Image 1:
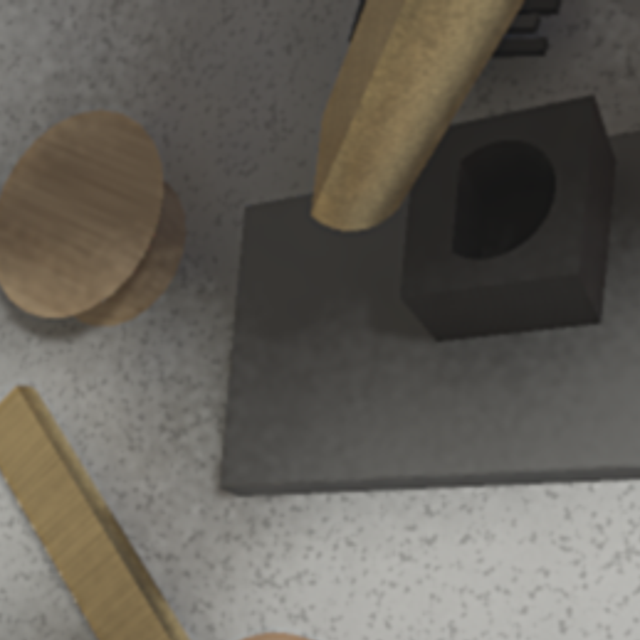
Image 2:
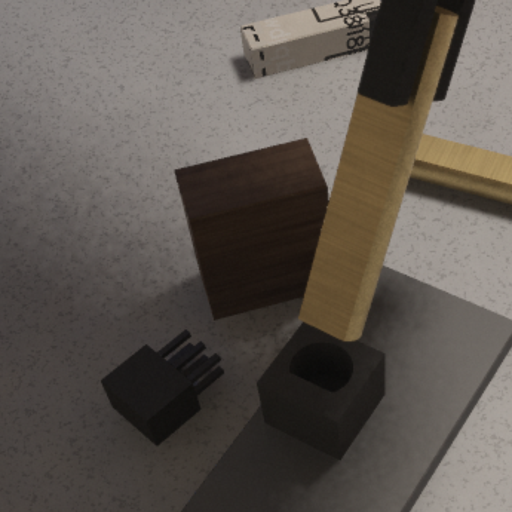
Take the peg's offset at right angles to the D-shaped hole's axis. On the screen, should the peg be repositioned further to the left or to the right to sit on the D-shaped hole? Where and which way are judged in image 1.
It should be repositioned further to the right.
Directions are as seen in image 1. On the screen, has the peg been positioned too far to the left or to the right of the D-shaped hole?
It has been positioned too far to the left.
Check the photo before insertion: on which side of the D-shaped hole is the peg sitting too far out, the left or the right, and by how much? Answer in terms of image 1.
The left, 11 mm
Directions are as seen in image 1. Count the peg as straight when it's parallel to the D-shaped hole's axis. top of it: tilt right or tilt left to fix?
left
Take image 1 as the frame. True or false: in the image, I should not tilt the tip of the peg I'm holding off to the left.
True
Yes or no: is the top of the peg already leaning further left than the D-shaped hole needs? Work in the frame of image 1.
no
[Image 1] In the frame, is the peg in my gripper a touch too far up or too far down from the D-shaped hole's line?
down
